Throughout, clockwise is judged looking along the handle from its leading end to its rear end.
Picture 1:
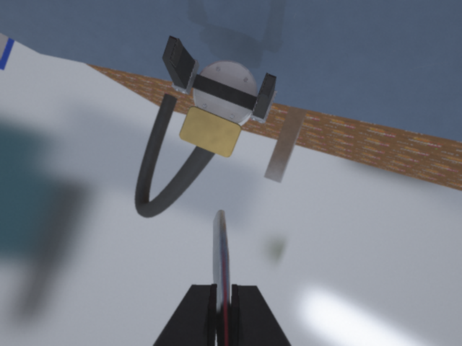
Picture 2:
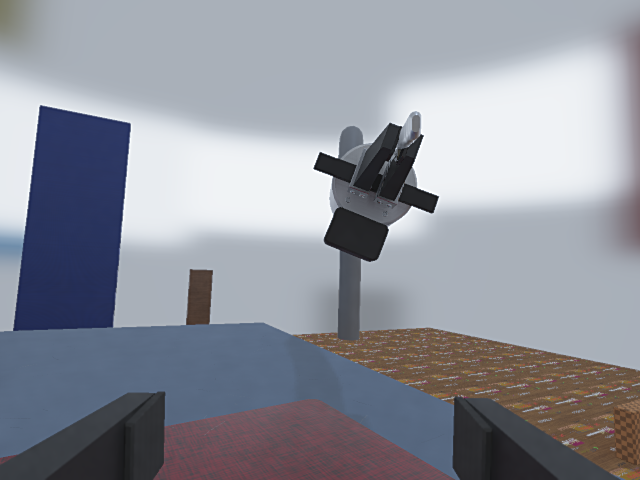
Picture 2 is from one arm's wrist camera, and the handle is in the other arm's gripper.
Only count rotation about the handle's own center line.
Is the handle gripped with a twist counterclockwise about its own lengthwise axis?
Yes
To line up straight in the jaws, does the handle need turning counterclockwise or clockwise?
Clockwise
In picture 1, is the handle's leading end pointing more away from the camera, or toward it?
Away
